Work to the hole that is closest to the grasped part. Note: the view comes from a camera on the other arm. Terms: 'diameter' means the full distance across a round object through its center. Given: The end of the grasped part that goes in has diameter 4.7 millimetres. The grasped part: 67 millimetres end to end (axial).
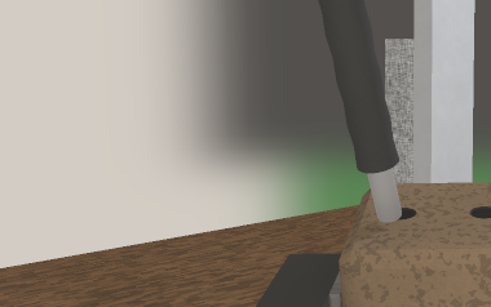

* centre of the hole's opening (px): (401, 213)
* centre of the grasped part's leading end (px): (390, 216)
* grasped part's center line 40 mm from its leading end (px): (344, 14)
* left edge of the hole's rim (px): (387, 214)
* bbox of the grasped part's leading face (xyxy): [377, 209, 402, 223]
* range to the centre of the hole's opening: 14.9 cm
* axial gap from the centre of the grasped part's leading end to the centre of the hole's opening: 1.1 mm
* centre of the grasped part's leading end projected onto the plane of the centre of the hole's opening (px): (390, 221)
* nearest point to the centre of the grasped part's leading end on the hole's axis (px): (401, 208)
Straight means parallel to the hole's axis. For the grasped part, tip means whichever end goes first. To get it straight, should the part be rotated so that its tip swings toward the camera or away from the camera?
Toward the camera
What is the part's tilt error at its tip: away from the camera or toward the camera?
The tip is off by 7° away from the camera.
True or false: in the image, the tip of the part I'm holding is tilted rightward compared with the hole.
True
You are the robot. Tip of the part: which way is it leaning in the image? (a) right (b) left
a
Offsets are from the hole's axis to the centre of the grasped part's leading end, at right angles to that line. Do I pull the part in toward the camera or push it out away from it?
Push it out away from the camera, 3.5 mm.
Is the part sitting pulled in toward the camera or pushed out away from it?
Pulled in toward the camera, 3.5 mm.
